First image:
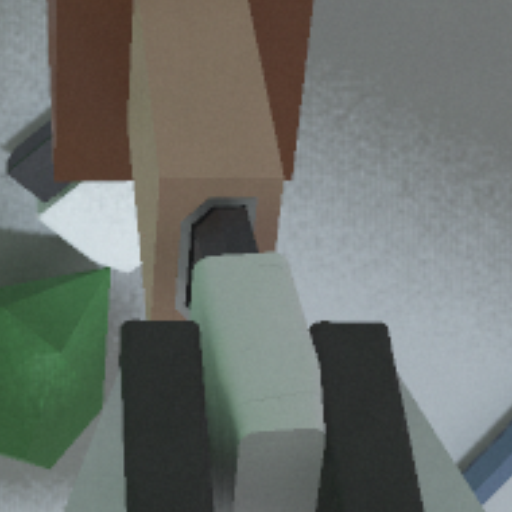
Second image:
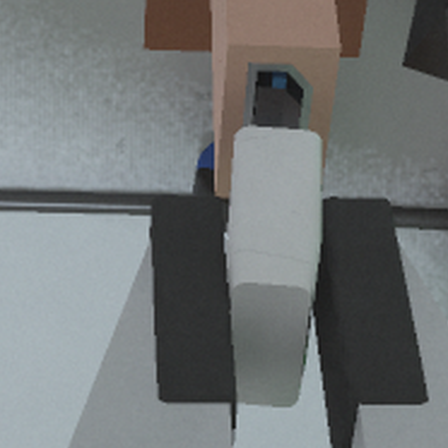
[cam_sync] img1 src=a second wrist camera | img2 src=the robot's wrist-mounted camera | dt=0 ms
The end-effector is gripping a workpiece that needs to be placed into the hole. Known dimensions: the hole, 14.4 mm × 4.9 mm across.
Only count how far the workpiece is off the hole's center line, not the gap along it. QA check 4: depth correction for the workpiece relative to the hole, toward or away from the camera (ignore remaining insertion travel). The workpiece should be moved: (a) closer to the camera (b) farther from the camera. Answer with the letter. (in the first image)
b
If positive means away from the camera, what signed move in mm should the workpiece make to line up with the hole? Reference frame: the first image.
+0.9 mm
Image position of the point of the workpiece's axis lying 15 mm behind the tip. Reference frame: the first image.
(245, 381)
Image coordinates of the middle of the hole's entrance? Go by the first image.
(214, 265)
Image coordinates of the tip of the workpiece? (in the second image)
(274, 139)
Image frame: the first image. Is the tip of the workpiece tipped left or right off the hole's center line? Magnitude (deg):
4° left
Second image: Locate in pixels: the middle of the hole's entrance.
(275, 125)
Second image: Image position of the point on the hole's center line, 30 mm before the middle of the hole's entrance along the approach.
(290, 345)
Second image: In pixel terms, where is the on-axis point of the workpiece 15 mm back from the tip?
(270, 241)
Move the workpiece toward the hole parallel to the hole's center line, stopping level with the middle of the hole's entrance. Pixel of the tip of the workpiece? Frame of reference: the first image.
(215, 258)
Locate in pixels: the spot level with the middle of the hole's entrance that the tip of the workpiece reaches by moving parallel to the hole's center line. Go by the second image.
(274, 132)
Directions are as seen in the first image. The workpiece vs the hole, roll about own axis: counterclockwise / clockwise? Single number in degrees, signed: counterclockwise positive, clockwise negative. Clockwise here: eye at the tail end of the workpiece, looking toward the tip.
1
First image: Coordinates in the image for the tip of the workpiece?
(216, 266)
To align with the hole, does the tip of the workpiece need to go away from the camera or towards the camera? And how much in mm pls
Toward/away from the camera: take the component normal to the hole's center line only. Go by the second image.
0.9 mm towards
